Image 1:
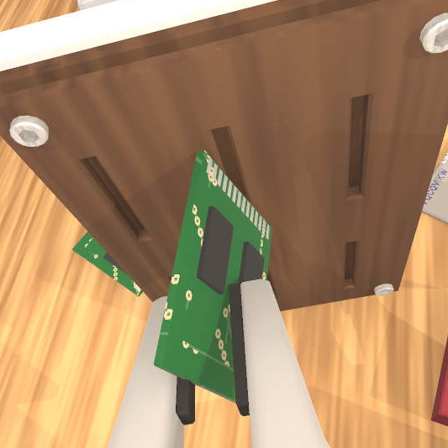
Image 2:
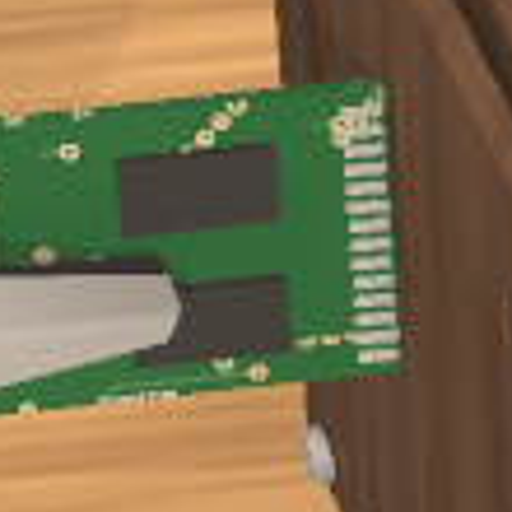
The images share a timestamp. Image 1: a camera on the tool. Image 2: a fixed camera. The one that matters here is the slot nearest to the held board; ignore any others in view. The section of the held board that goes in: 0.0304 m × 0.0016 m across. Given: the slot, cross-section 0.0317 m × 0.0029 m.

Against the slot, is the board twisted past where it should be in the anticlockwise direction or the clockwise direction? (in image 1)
anticlockwise

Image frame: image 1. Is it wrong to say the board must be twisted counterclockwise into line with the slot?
Yes

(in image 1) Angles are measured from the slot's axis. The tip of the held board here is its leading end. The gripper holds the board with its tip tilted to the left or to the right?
The tip is tilted to the right.

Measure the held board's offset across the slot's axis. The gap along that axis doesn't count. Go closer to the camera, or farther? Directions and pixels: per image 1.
Closer.

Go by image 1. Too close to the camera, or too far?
Too far.

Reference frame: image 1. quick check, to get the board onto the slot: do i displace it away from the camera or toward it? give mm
toward the camera, 2.4 mm

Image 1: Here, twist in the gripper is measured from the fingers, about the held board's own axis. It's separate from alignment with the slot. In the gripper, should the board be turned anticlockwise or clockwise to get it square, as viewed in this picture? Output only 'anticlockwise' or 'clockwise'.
clockwise

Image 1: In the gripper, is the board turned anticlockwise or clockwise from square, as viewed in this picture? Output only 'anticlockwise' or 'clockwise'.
anticlockwise

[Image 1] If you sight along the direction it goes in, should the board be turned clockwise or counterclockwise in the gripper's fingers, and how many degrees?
Clockwise, 18 degrees
